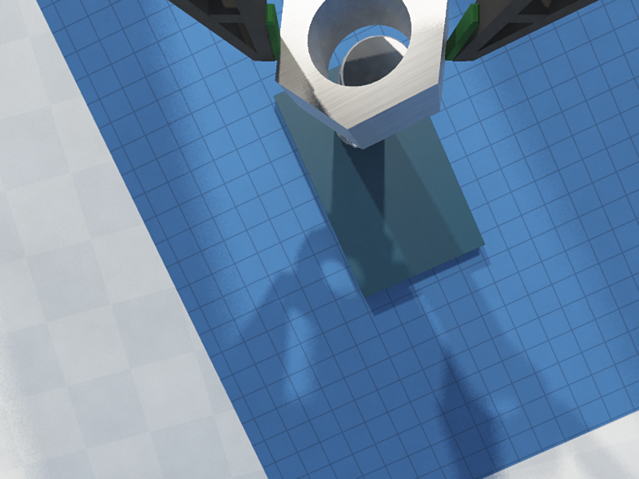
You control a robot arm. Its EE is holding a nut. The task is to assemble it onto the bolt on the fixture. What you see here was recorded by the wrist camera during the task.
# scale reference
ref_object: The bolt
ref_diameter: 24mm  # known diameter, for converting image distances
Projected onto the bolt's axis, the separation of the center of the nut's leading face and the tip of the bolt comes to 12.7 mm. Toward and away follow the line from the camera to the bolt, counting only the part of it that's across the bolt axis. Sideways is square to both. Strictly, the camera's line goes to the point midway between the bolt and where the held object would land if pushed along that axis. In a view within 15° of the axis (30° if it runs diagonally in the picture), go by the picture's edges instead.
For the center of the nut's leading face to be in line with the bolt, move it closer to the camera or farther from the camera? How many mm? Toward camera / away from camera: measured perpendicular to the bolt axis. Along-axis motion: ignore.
farther, 3.2 mm
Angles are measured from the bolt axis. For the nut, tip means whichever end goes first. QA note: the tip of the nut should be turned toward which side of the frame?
Left
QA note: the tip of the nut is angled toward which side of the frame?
Right
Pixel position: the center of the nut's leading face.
(371, 69)
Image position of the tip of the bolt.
(379, 74)
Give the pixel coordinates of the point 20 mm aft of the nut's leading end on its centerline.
(358, 35)
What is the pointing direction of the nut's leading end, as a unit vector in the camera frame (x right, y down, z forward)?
[0.26, 0.06, 0.96]
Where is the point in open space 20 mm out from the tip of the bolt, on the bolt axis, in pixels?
(388, 52)
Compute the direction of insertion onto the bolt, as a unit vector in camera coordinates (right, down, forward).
[0.01, -0.06, 1.00]
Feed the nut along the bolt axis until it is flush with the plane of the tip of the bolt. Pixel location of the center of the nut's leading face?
(367, 81)
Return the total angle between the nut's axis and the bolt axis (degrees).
16°
